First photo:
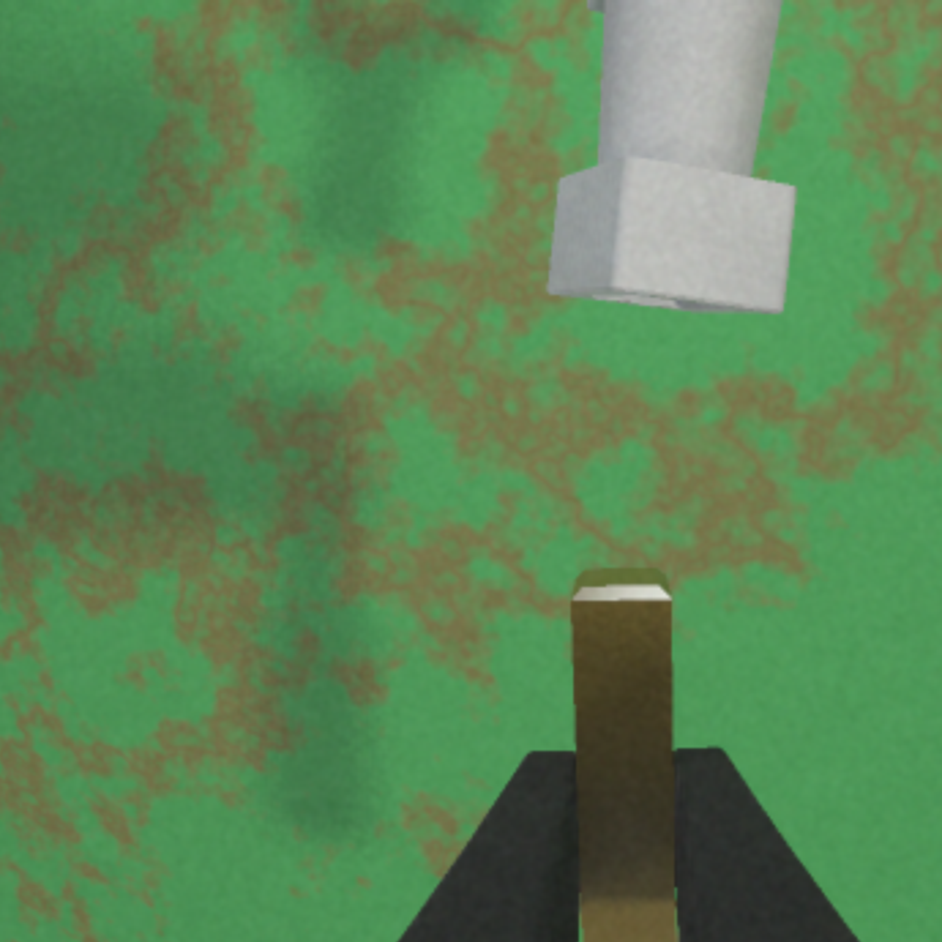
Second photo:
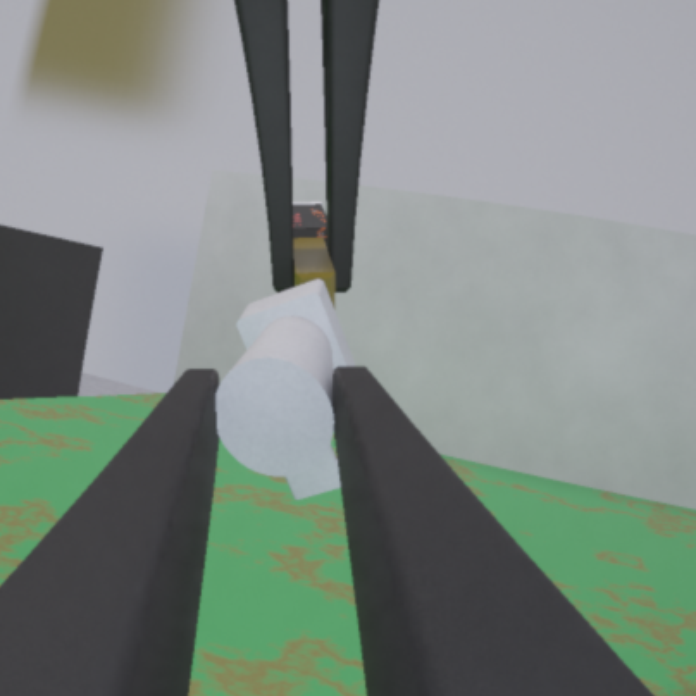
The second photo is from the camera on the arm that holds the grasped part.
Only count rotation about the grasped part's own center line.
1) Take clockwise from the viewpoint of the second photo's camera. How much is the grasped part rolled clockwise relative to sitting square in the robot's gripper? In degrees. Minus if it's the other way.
-21
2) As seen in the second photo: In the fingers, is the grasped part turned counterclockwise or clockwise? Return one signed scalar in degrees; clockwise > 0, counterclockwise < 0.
-21
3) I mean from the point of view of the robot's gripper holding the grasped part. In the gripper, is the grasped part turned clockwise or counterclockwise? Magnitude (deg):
21° counterclockwise
